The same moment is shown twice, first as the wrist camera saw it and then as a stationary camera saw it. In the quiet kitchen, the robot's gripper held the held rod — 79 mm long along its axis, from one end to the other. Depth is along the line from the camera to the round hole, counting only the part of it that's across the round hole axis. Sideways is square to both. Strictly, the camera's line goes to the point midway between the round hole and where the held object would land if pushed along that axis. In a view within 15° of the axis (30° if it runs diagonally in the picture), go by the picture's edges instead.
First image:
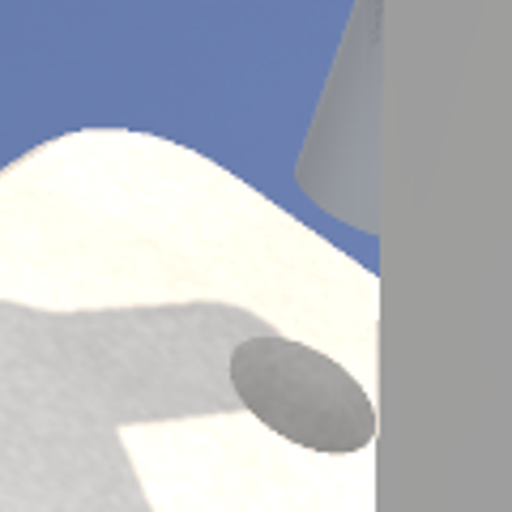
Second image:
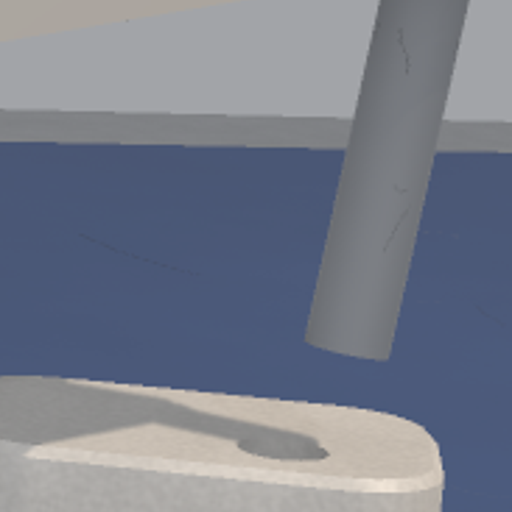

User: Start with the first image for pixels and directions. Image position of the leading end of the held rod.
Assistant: [360, 197]
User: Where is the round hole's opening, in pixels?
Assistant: [302, 393]
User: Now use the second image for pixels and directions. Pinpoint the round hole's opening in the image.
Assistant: [282, 449]
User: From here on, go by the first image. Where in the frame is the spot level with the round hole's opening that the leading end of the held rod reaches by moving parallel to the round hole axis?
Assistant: [304, 330]
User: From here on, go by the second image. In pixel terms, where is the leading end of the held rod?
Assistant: [346, 349]
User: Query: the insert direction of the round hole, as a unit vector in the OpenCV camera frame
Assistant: [-0.07, 0.98, 0.18]
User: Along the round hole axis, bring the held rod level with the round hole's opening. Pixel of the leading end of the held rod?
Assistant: [335, 448]
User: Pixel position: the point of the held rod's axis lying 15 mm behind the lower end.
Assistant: [381, 190]
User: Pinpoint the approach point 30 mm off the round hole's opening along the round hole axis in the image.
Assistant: [315, 128]
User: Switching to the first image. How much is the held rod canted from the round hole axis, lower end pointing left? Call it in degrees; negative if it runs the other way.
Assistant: -3
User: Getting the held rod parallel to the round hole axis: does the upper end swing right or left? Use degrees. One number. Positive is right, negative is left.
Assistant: +3
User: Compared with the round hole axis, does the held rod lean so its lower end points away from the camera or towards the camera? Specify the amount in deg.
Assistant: 7° towards
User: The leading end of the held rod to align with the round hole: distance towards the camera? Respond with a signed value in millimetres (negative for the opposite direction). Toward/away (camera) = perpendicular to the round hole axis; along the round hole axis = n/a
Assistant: +5.3
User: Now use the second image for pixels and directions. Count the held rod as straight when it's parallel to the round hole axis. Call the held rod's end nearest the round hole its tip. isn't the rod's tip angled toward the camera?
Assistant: yes
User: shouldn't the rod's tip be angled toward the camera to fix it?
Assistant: no
